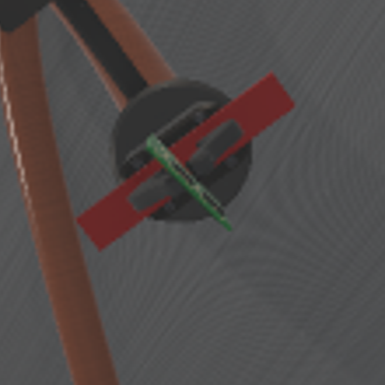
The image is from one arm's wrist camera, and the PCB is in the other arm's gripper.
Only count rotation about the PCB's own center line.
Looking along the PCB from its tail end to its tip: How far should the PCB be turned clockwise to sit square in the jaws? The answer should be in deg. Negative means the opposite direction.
-8.1
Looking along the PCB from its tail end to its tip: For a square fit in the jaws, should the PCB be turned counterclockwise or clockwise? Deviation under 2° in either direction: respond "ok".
counterclockwise
